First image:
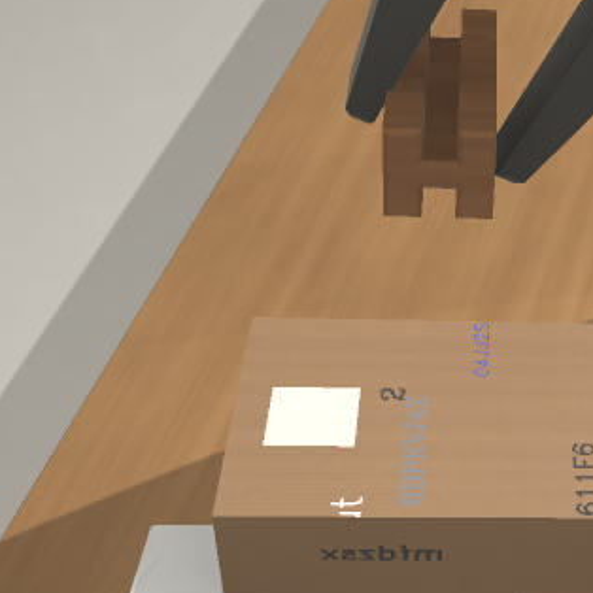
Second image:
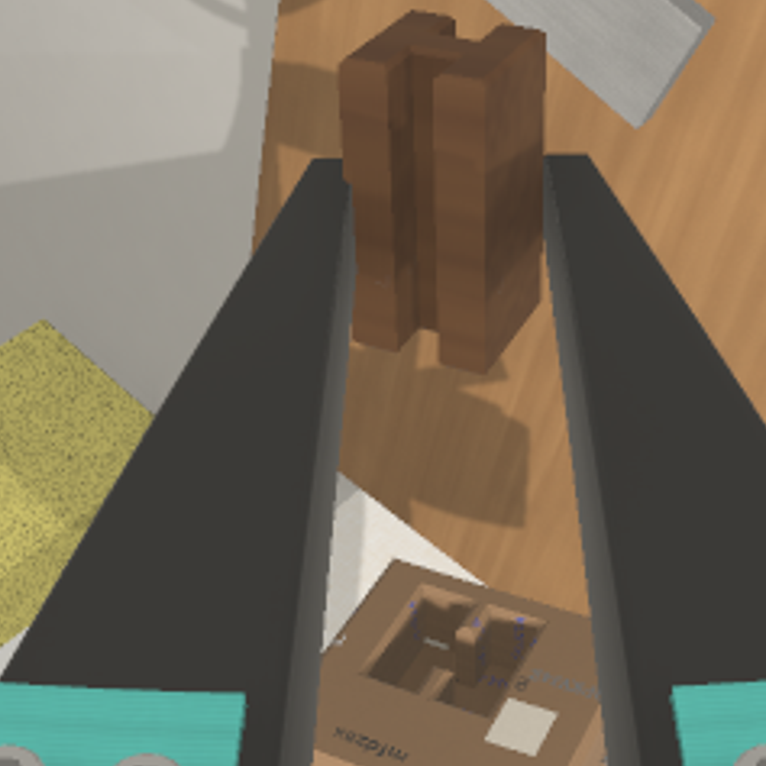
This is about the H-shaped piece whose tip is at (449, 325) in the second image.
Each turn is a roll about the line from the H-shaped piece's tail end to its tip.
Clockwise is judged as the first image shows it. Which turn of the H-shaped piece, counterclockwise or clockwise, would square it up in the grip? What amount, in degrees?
25.4° clockwise
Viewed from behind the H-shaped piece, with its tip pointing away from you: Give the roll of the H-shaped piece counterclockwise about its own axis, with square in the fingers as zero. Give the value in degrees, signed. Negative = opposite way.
-25.4
